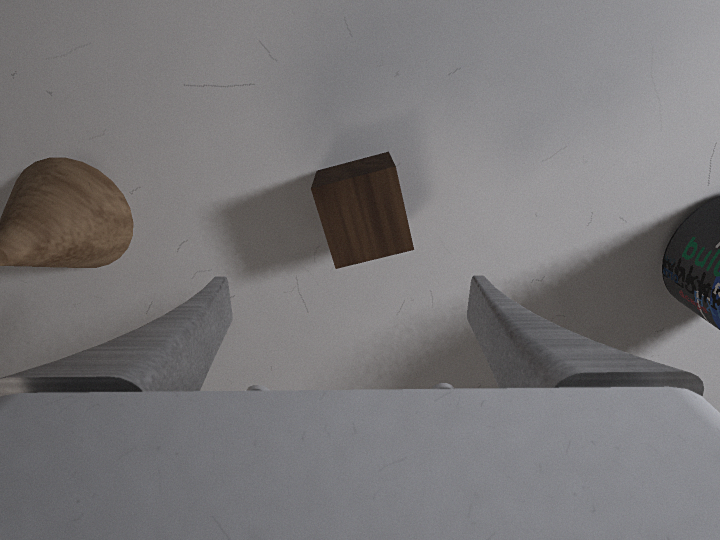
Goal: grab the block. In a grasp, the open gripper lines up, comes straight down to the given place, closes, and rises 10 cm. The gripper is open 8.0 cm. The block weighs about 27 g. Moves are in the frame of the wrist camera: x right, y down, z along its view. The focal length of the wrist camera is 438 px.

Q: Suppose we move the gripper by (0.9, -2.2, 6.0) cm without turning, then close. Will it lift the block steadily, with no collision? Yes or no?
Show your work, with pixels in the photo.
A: Open fingertips: (286, 243) and (455, 243)
Their height above the table: 1.6 cm
Way in: clear.
The fingers overlap it by 1.9 cm from their tips.
Width at the pads: 3.6 cm
Once gripped, the pads press on it about 10° from head-on.
Weight: about 27 g
Center of mass: (363, 208), 1.6 cm horizontally from the middle of where it's gripped
The pads can hold that.
Answer: Yes
